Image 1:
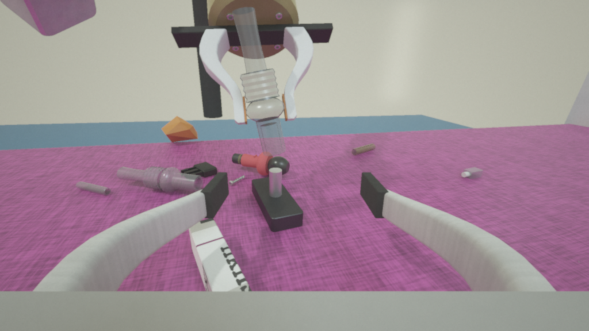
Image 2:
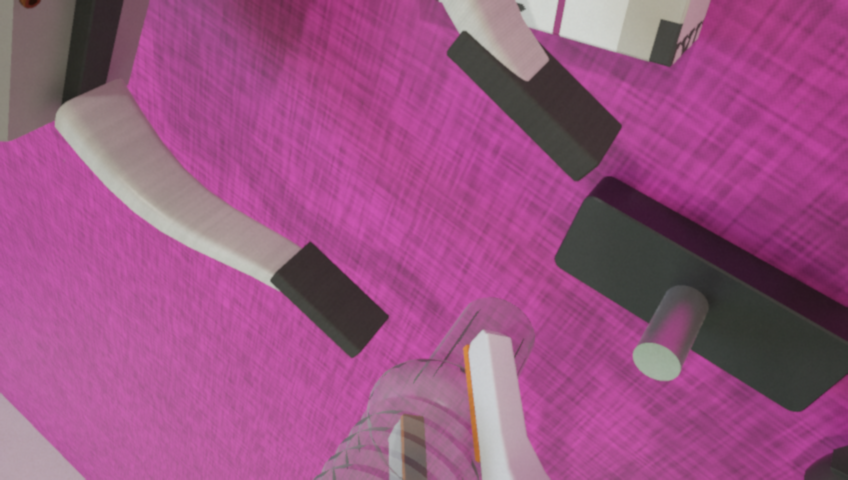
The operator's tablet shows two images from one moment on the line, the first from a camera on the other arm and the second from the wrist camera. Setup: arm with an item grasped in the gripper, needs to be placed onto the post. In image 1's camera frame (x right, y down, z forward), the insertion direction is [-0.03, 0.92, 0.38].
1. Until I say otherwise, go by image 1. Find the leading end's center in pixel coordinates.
(274, 152)

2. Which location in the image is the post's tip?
(275, 170)

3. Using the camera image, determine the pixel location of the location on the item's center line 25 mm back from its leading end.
(267, 118)

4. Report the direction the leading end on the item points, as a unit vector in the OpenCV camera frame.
[0.18, 0.92, 0.34]

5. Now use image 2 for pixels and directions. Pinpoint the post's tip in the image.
(656, 362)

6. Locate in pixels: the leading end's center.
(497, 330)

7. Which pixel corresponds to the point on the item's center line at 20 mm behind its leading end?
(462, 388)

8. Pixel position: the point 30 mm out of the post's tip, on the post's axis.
(610, 452)

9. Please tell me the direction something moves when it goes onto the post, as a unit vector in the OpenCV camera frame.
[0.56, -0.49, 0.67]

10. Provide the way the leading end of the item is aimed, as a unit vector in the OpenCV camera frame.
[0.41, -0.41, 0.81]

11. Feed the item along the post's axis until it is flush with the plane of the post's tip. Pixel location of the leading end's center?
(555, 259)

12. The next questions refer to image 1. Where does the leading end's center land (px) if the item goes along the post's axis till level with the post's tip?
(274, 187)

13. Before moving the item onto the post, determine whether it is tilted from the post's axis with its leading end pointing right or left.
Right

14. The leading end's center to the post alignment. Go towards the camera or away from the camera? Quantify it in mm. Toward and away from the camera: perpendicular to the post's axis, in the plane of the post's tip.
34.2 mm away

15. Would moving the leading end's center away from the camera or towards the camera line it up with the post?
Away

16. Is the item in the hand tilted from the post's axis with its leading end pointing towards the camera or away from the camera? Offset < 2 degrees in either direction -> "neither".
Towards

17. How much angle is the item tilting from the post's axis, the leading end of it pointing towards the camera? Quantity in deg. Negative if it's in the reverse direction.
3

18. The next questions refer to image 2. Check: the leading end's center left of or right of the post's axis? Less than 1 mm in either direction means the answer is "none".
Left
